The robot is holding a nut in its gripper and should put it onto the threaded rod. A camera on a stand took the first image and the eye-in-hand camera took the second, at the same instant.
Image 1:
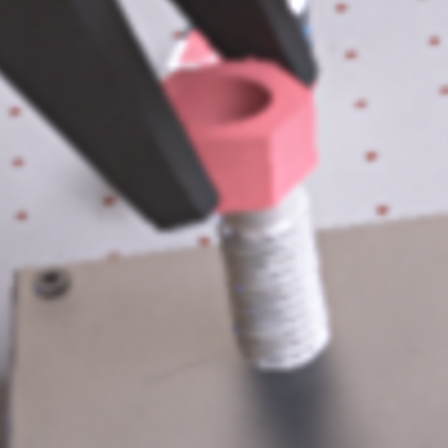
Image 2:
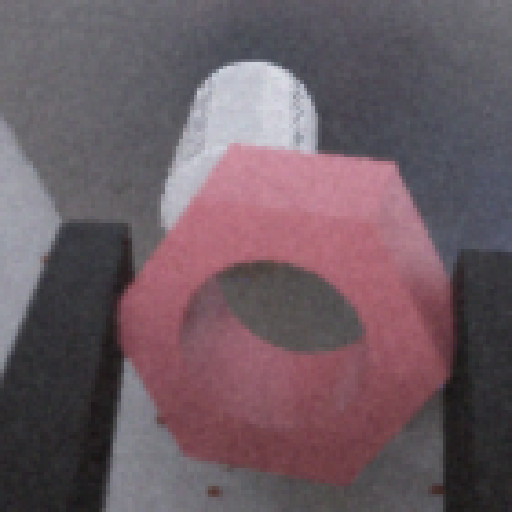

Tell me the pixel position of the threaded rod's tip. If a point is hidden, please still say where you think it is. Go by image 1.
[259, 203]
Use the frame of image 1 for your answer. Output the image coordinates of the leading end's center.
[227, 173]
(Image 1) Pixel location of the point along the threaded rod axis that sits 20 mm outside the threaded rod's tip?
[238, 75]
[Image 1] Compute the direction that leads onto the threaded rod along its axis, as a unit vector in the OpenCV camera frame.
[0.10, 0.85, 0.52]
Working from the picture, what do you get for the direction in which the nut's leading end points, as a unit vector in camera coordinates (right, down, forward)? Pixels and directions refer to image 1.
[0.03, 0.92, 0.39]
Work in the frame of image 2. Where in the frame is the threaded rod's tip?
[235, 217]
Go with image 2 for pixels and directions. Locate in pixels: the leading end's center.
[302, 277]
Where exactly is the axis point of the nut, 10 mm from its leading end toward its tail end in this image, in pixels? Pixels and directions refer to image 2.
[273, 346]
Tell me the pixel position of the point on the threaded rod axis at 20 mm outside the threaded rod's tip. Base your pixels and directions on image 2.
[212, 348]
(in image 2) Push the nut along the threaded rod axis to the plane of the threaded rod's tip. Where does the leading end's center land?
[304, 226]
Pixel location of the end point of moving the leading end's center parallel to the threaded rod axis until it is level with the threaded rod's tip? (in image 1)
[237, 229]
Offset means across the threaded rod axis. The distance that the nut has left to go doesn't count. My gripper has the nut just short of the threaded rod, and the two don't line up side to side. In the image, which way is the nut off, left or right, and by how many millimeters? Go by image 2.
Right, 5.4 mm
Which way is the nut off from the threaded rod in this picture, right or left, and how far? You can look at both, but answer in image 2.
Right, 5.4 mm
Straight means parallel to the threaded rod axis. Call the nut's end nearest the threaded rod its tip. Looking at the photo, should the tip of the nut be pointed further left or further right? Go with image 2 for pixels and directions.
It should be pointed further left.
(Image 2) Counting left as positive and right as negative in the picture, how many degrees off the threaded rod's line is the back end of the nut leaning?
9°
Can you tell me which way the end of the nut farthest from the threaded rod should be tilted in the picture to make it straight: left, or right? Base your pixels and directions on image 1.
Left
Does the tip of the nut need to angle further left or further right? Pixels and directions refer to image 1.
Further right
